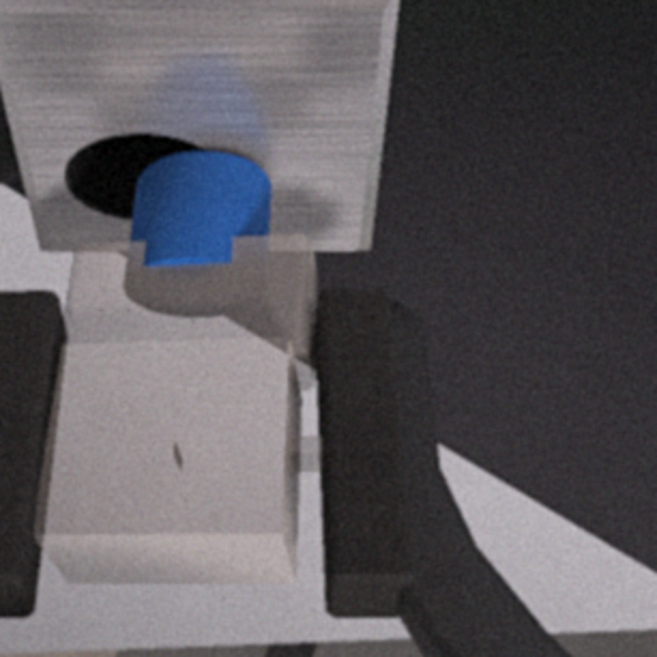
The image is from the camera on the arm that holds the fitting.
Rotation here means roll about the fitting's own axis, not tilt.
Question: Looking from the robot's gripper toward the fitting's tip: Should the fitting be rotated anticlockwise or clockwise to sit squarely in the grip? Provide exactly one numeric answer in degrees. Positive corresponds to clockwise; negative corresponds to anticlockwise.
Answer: 8
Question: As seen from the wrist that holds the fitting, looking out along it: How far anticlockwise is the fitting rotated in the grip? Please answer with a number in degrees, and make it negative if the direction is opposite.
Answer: 8
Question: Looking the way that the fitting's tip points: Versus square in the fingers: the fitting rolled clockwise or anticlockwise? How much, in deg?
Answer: 8° anticlockwise
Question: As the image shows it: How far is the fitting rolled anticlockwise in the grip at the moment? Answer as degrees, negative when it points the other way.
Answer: 8
